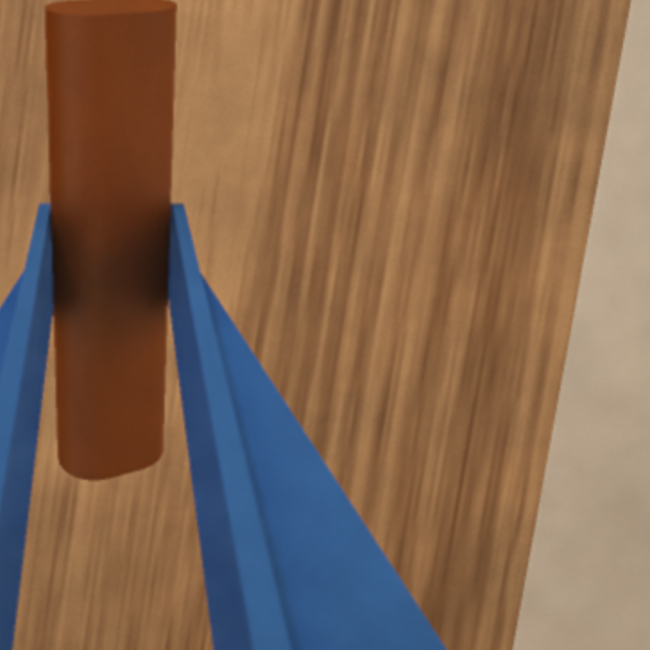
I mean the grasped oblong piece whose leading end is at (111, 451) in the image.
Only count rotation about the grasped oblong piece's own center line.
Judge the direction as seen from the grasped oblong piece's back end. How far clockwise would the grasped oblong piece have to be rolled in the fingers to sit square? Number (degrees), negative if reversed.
22
